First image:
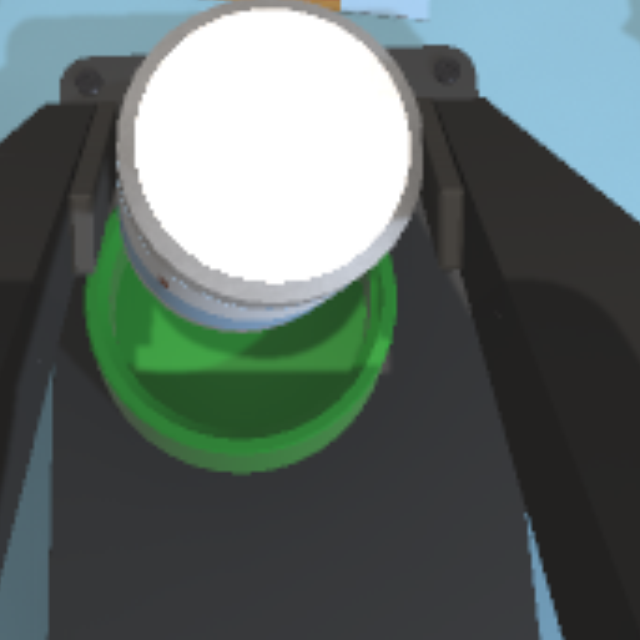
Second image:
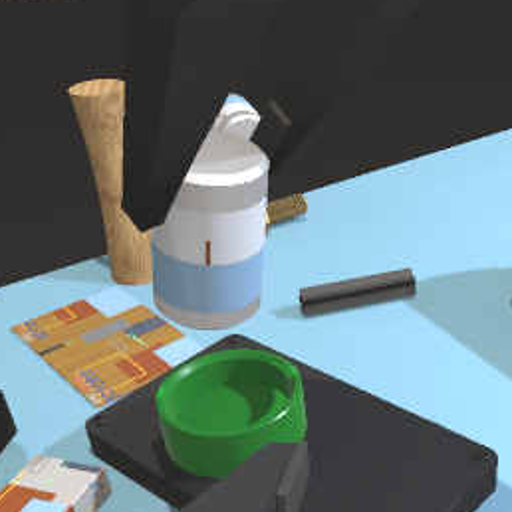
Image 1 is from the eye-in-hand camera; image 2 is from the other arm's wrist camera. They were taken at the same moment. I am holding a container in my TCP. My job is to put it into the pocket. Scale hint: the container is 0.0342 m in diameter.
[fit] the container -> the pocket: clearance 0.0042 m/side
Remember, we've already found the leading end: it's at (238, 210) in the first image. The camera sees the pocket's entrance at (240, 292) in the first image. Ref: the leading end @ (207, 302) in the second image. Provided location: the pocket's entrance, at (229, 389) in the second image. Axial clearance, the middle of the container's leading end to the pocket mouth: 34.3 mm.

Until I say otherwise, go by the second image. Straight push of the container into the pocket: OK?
Not yet. Tilt the container's upper end 9.1° to the left and 5.6° away from the viewer, pivoting on its leading end. Then guide it straight in.
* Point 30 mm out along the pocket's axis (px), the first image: (239, 237)
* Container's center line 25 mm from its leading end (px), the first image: (252, 182)
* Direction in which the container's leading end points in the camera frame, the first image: [-0.07, 0.30, 0.95]
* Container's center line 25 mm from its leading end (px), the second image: (208, 236)
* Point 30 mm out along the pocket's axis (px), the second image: (215, 316)
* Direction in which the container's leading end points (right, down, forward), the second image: [-0.15, 0.78, 0.61]
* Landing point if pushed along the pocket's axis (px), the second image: (223, 386)
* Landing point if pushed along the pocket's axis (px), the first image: (239, 275)
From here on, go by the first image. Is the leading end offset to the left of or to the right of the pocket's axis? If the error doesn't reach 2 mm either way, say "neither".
neither
